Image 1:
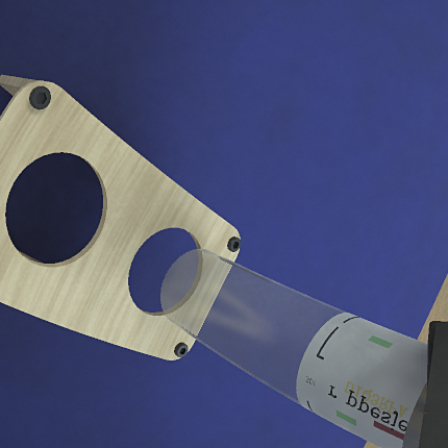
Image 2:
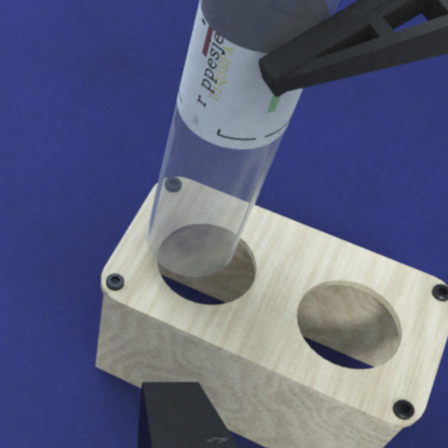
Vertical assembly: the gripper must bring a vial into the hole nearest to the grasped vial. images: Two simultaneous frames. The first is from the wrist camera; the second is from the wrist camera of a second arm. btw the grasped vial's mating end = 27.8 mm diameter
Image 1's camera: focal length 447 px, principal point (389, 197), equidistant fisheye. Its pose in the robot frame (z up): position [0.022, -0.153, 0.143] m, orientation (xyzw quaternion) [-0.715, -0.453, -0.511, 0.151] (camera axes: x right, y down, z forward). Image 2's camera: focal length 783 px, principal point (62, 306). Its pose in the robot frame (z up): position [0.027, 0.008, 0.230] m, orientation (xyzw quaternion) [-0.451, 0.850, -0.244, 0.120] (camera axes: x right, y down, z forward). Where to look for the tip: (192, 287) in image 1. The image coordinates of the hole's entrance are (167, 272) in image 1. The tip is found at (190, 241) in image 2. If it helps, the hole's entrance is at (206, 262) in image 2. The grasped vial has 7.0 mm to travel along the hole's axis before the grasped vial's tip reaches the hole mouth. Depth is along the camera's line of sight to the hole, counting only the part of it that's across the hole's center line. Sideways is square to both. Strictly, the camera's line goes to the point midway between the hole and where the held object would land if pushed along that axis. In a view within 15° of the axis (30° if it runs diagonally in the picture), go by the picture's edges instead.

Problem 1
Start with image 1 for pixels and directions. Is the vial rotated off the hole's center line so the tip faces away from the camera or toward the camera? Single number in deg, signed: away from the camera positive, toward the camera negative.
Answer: 2
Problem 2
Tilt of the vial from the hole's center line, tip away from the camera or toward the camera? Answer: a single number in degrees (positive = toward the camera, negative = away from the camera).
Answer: -2
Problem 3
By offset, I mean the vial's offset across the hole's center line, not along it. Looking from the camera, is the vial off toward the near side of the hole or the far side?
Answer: Far side
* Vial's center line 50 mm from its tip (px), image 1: (306, 349)
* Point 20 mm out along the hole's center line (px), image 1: (204, 295)
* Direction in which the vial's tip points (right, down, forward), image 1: [-0.86, -0.22, 0.46]
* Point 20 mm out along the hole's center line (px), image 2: (218, 224)
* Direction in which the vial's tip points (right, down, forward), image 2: [-0.04, 0.50, 0.87]
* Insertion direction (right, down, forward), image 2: [-0.02, 0.52, 0.85]
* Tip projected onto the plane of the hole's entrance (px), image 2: (186, 254)
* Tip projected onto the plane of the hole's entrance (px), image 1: (180, 279)
